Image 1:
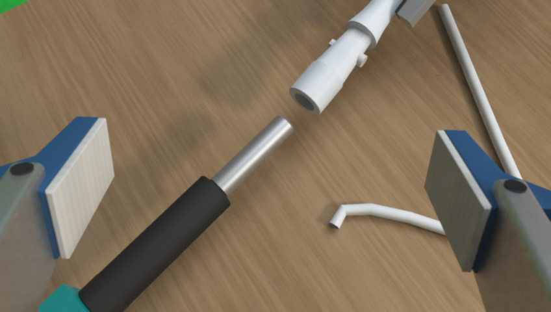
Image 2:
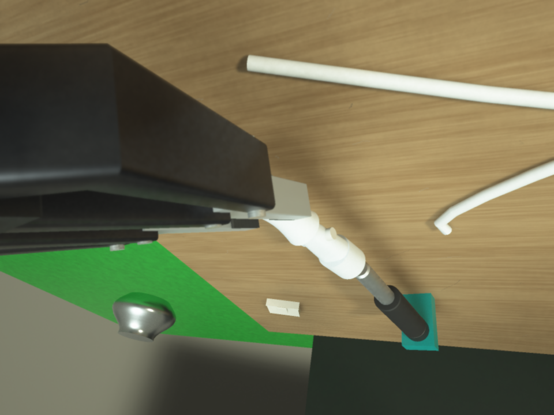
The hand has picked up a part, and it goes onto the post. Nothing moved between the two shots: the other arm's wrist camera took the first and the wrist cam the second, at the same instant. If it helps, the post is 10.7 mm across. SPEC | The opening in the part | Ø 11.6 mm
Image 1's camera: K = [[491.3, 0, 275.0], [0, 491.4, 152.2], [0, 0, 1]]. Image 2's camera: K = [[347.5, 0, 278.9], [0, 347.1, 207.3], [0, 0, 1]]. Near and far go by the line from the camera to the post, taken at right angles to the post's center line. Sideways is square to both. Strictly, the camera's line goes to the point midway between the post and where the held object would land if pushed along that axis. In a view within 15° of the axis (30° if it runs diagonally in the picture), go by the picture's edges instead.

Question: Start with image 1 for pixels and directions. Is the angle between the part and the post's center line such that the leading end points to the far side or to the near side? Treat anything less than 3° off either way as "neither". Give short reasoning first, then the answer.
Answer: Leading end at (304, 102)
50 mm back along its center line: (367, 27)
If it were straight, that would be at (373, 35)
The difference has a component of 1.4 px to the near side
At about 1.15 px/mm, that's 1.4 / 1.15 = 1.2 mm
Its back end leans asin(1.2 / 50) = 1° that way, so its leading end points to the far side
Answer: neither

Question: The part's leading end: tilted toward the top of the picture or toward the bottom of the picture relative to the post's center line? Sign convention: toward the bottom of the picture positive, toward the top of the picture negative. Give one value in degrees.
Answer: 6

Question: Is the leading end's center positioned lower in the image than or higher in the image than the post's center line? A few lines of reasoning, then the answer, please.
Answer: Leading end at (304, 102), post at (286, 122)
Gap along the axis ≈ 12.5 mm
Pushed straight on, it lands at (285, 120)
Its miss has a component of 2.5 px toward the top of the picture
Scale that way ≈ 2.19 px/mm
Offset = 2.5 / 2.19 = 1.1 mm
Answer: higher

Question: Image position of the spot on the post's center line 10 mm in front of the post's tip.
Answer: (301, 108)

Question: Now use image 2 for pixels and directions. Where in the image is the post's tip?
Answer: (360, 269)

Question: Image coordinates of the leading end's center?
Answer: (350, 263)

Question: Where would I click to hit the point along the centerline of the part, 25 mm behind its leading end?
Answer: (325, 244)

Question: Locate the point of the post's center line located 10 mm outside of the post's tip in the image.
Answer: (353, 261)

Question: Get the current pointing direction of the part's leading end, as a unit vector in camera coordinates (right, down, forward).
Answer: [0.62, 0.47, 0.63]

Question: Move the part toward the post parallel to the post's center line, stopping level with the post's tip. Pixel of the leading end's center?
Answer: (359, 272)

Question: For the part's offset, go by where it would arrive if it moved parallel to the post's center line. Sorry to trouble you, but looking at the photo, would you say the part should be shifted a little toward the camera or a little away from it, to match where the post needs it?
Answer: away

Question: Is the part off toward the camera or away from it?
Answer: toward
